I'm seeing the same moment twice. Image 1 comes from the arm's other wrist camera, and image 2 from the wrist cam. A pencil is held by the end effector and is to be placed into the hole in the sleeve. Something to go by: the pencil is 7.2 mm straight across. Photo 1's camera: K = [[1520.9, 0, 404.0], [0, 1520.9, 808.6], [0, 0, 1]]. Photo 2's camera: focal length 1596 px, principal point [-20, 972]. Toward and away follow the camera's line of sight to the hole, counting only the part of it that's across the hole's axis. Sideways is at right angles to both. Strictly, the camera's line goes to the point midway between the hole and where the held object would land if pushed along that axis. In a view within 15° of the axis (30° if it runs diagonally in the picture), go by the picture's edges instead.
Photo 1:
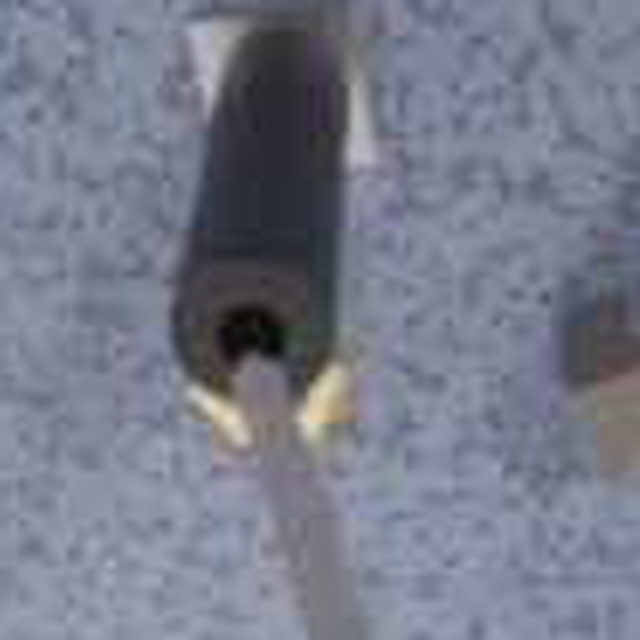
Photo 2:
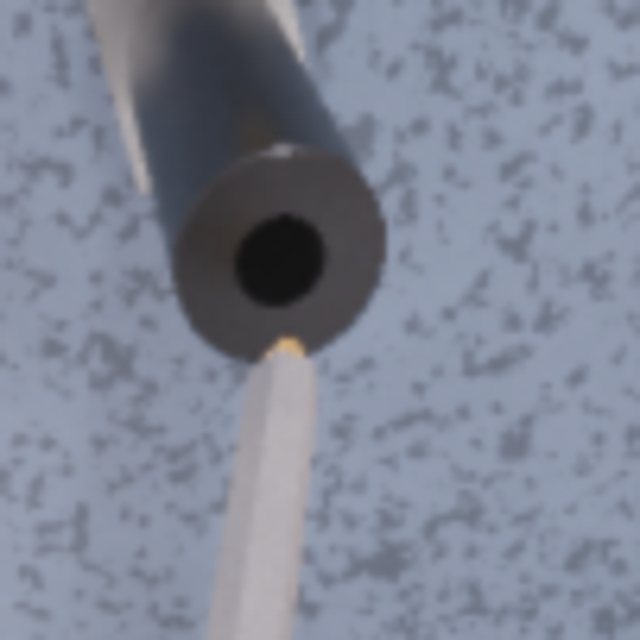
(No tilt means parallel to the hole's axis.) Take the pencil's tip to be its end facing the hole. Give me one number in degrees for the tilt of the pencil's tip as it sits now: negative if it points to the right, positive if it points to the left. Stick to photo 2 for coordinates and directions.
-13°
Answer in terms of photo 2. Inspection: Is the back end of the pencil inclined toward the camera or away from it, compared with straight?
The back end is inclined 2° away from the camera.
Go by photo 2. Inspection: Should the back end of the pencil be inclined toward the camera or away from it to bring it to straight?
The back end should be inclined 2° toward the camera.
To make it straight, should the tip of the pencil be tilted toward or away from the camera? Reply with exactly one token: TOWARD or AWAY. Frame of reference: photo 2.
AWAY
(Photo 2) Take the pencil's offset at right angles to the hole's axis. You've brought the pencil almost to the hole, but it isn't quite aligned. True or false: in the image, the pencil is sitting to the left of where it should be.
True
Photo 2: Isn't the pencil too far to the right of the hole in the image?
No
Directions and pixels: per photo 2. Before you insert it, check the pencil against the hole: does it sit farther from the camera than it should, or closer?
Farther
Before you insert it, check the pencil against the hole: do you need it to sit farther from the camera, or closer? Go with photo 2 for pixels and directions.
Closer
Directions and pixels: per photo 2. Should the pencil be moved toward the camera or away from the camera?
toward the camera
